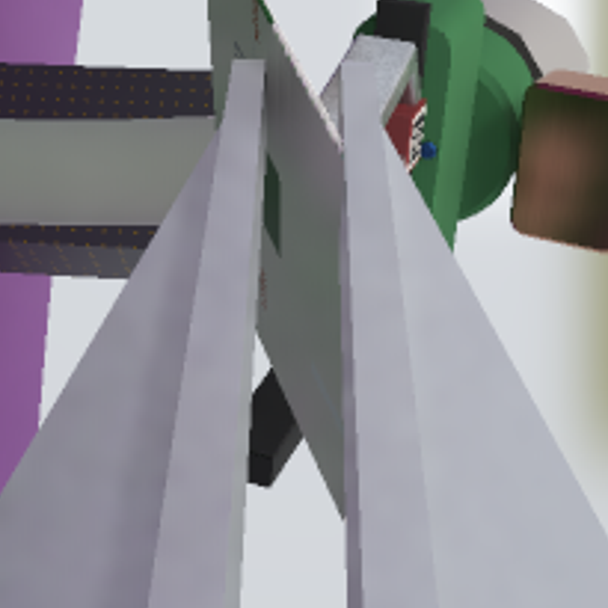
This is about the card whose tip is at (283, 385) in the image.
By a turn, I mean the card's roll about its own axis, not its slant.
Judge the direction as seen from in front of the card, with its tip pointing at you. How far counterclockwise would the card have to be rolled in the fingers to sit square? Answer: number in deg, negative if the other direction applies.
+23

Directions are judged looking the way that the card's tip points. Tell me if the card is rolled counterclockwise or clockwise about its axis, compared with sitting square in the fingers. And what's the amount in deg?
23 degrees counterclockwise
